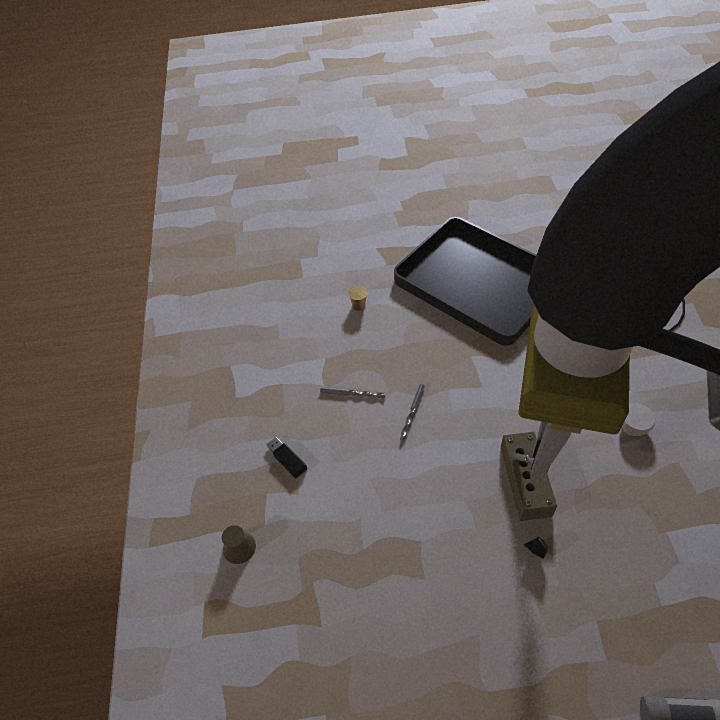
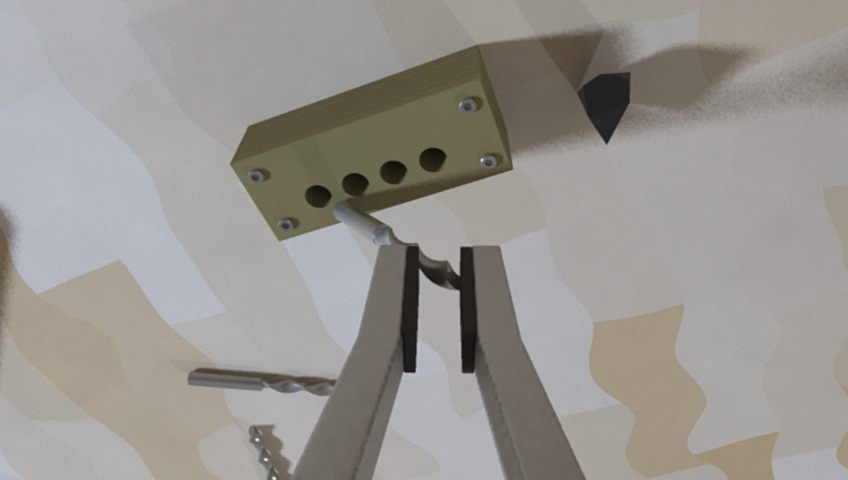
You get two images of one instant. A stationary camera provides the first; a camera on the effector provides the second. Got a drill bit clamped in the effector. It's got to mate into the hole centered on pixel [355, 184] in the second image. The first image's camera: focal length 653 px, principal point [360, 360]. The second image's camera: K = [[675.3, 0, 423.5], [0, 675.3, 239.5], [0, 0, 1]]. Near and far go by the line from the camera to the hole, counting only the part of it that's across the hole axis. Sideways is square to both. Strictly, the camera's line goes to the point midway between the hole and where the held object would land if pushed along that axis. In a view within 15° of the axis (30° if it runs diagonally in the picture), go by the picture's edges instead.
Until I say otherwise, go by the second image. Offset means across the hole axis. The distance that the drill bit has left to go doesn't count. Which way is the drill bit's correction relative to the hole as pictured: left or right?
Right
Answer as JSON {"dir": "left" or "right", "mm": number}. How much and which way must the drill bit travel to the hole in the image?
{"dir": "right", "mm": 2}
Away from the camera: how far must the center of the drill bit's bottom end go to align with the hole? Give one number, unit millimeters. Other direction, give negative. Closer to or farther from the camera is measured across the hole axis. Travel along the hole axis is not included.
-8
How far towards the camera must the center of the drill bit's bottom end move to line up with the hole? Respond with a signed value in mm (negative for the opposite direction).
8
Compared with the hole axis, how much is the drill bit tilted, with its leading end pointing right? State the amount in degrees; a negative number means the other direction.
-22.9
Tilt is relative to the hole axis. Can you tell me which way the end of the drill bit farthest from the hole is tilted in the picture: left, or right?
Right
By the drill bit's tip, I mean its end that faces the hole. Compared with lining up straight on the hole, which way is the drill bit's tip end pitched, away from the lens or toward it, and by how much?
Away from the lens, 26.5°
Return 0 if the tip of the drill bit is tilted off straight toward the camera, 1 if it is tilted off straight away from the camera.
1
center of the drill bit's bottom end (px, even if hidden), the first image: [515, 456]
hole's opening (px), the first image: [523, 463]
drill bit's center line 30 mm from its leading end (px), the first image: [528, 459]
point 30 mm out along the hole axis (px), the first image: [528, 446]
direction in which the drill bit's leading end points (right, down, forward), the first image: [-0.13, 0.07, 0.99]
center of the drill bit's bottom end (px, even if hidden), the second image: [341, 210]
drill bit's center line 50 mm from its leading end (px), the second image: [420, 258]
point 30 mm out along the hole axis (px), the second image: [343, 250]
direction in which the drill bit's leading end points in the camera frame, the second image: [-0.45, -0.26, 0.85]
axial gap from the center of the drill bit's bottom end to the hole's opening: 1 mm
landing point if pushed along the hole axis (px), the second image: [342, 207]
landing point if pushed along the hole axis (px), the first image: [515, 457]
